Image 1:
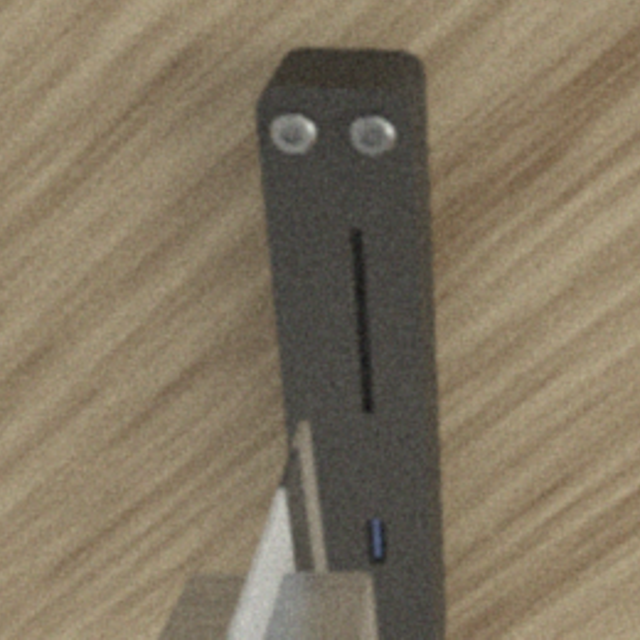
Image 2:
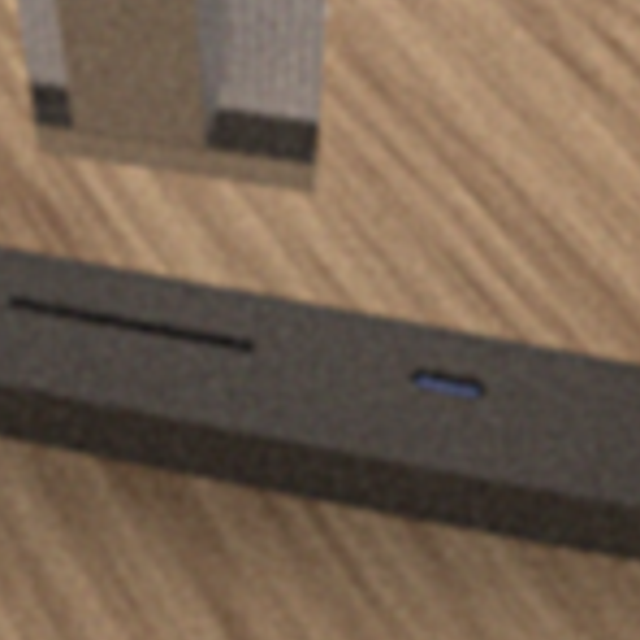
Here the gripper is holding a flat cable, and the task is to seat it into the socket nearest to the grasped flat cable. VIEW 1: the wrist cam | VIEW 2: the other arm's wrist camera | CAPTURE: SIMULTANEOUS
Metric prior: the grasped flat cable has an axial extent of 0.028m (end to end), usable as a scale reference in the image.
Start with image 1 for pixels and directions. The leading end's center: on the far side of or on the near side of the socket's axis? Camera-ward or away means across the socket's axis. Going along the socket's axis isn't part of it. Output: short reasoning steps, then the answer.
Image 1: leading end at (317, 522), socket at (361, 325)
Image 2: leading end at (175, 170), socket at (129, 323)
Let g be the gap along the axis, d the offset away from image 1's camera, and s the offset to the right in image 1
s ≈ 1.7 mm
In image 1 it looks 21.5 mm out along the axis: 0.61 g + 0.79 d - 0.01 s = 21.5
In image 2 it looks 14.4 mm out along the axis: 0.6 g - 0.49 d + 0.64 s = 14.4
Solving: g = 27.2 mm, d = 6.2 mm
Answer: Far side
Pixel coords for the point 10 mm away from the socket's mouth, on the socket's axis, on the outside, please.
(346, 375)
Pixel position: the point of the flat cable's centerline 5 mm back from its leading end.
(306, 557)
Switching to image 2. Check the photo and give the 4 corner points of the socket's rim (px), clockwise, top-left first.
(12, 296), (254, 341), (251, 351), (9, 305)
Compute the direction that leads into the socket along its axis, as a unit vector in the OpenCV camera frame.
[-0.02, 0.58, 0.81]
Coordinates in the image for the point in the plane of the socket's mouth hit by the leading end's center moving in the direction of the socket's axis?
(184, 335)
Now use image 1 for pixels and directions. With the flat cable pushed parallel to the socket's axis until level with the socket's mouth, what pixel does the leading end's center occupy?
(363, 367)
